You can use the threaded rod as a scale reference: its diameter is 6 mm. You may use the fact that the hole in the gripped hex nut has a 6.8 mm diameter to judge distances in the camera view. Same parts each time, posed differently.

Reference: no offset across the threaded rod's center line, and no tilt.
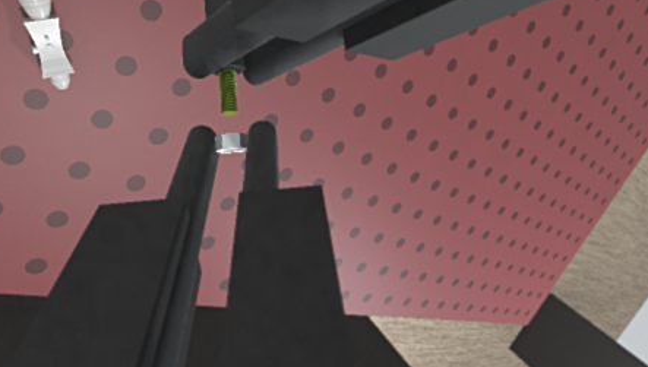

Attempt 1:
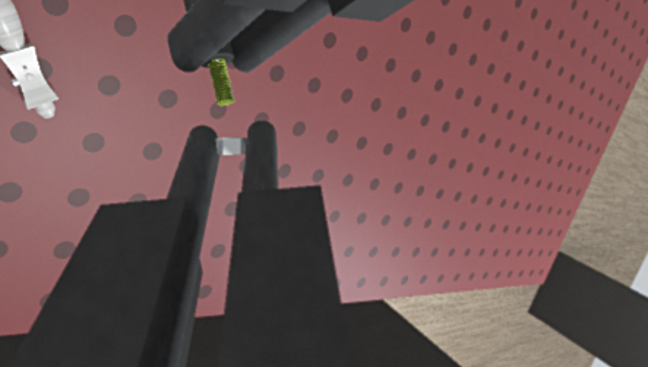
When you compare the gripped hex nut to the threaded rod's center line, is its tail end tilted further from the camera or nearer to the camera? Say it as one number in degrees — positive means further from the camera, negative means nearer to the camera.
14
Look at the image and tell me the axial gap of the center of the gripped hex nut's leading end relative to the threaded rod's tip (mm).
11.7 mm

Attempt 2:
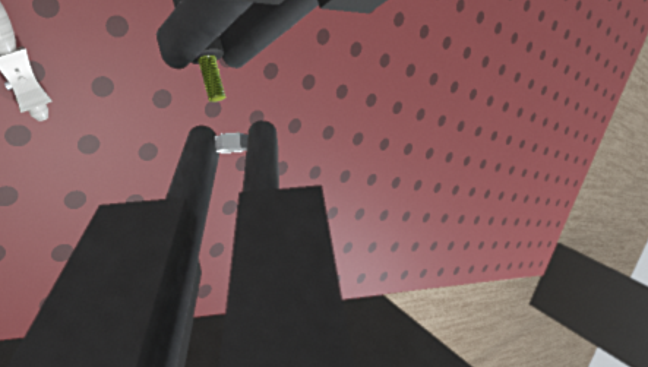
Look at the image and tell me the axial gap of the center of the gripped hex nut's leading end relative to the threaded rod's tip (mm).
12.8 mm

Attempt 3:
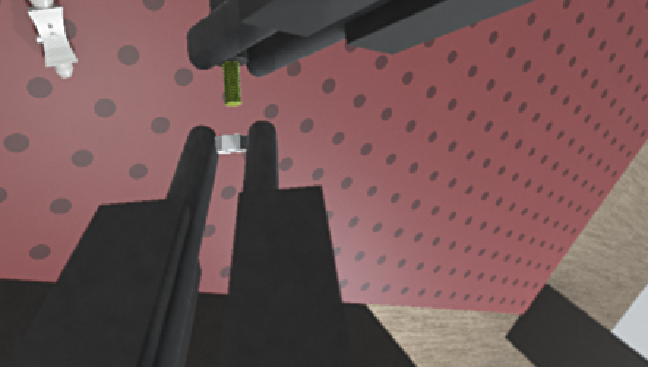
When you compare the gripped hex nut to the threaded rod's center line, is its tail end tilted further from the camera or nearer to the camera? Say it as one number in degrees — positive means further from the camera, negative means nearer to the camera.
2
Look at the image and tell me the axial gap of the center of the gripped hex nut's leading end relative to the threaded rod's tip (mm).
11.3 mm

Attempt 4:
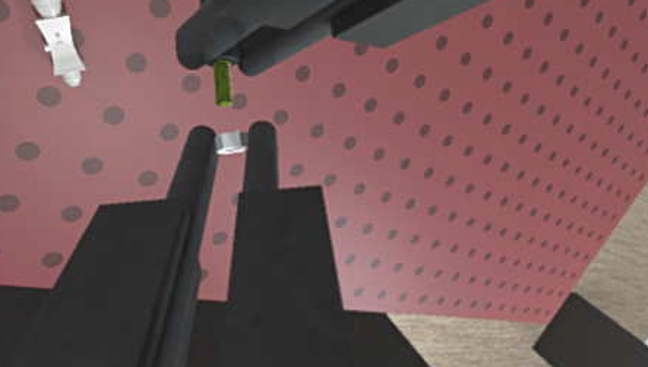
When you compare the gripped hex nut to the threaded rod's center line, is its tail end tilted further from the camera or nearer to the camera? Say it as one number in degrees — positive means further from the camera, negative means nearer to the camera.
-3
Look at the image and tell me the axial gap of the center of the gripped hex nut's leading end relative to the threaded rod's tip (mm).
10.4 mm
